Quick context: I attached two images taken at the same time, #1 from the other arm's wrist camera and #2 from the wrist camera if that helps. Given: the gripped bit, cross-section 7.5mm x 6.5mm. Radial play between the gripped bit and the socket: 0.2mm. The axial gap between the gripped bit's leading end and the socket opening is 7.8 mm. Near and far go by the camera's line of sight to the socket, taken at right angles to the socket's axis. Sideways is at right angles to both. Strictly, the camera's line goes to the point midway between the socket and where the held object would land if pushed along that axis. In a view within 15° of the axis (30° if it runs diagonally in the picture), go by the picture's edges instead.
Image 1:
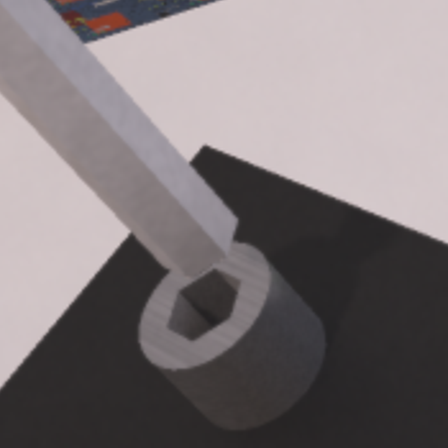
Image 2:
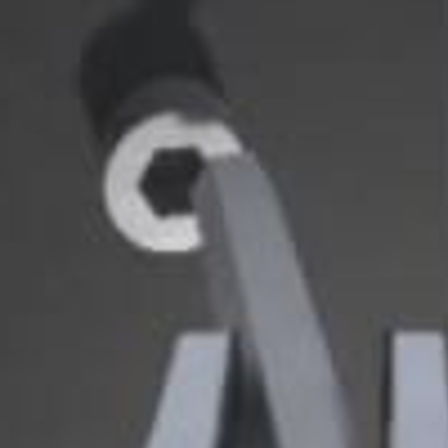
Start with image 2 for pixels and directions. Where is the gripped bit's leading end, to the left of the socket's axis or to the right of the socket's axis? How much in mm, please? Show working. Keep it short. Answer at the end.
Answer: Leading end at (231, 186), socket at (176, 182)
Gap along the axis ≈ 7.8 mm
Pushed straight in, it lands at (222, 153)
Its miss has a component of 50.8 px right
Scale that way ≈ 10.61 px/mm
Offset = 50.8 / 10.61 = 4.8 mm
=> Right, 4.8 mm

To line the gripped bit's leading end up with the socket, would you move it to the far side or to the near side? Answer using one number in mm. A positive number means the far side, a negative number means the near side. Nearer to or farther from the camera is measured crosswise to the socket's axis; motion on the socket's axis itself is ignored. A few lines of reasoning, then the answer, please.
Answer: Image 2: leading end at (231, 186), socket at (176, 182)
Image 1: leading end at (203, 246), socket at (204, 304)
Let g be the gap along the axis, d the offset away from image 2's camera, and s the offset to the right in image 2
s ≈ 4.8 mm
In image 2 it looks 1.5 mm out along the axis: 0.39 g + 0.92 d - 0.04 s = 1.5
In image 1 it looks 3.6 mm out along the axis: 0.77 g - 0.26 d - 0.58 s = 3.6
Solving: g = 7.8 mm, d = -1.5 mm
=> 1.5

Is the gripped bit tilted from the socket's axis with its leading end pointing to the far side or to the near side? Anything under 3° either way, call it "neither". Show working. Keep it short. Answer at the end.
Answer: Leading end at (231, 186)
30 mm back along its center line: (274, 354)
If it were straight, that would be at (274, 354)
The difference has a component of 0.0 px to the near side
At about 13.22 px/mm, that's 0.0 / 13.22 = 0.0 mm
Its back end leans asin(0.0 / 30) = 0° that way
=> neither

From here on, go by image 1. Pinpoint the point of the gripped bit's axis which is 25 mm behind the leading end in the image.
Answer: (32, 57)

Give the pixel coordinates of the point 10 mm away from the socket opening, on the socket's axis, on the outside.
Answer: (142, 238)

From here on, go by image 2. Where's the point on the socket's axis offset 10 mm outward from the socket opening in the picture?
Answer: (184, 227)

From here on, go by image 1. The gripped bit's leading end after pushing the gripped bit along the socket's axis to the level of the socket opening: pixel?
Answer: (250, 298)
